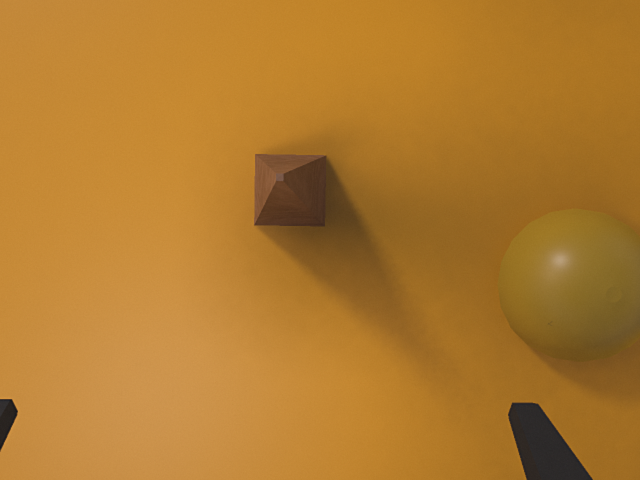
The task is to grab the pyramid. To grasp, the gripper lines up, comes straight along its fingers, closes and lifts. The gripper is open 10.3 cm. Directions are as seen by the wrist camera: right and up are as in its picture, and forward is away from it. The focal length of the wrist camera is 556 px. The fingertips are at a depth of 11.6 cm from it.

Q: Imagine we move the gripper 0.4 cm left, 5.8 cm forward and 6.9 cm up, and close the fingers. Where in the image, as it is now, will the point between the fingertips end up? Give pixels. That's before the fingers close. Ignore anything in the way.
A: [268, 131]

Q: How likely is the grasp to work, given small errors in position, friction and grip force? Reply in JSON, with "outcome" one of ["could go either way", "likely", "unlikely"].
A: {"outcome": "unlikely"}
